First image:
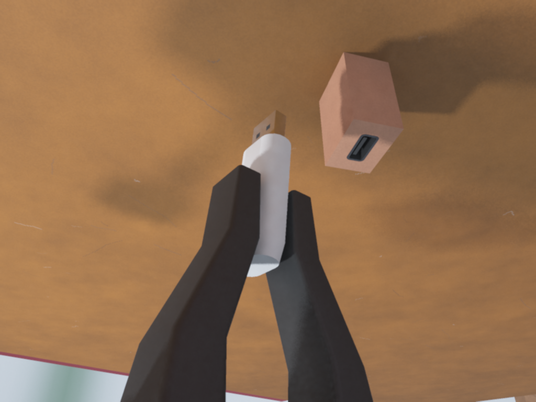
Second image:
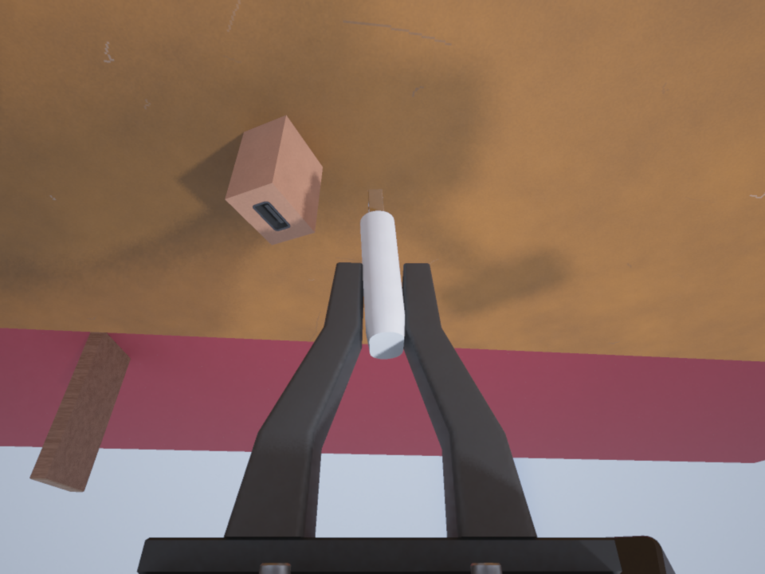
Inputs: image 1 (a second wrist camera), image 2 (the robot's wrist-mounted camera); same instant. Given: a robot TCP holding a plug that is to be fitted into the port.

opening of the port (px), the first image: (362, 148)
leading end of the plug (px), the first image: (269, 122)
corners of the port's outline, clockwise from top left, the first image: (363, 135), (377, 138), (361, 160), (348, 157)
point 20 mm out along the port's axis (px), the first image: (369, 193)
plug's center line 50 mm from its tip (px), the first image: (255, 257)
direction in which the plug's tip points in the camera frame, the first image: [0.08, -0.82, 0.57]
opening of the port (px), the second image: (272, 216)
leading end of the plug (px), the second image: (375, 202)
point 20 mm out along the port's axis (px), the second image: (262, 263)
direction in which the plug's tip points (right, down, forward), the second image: [-0.07, -0.81, 0.58]
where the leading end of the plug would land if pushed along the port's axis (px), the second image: (375, 199)
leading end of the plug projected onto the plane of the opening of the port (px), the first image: (269, 118)
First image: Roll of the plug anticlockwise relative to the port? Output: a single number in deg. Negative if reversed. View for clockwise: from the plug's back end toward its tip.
-24
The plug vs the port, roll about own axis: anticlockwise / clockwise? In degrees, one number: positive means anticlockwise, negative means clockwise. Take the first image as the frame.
-24
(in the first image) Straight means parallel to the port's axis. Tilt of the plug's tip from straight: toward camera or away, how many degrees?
Away, 2°
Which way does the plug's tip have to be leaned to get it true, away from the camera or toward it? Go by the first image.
Toward
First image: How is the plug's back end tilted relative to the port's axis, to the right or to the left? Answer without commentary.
left
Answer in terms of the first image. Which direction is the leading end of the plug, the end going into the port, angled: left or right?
right
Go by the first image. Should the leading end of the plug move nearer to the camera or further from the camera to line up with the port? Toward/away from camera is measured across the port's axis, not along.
further
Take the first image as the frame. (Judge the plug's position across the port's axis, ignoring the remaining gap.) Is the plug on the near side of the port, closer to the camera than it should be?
Yes
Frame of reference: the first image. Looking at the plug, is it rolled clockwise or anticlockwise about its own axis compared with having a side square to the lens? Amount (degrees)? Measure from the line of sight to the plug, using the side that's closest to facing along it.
clockwise, 35°
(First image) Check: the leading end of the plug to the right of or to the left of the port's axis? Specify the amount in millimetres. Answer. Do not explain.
left, 30.9 mm
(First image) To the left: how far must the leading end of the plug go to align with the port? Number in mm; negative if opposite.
-30.9
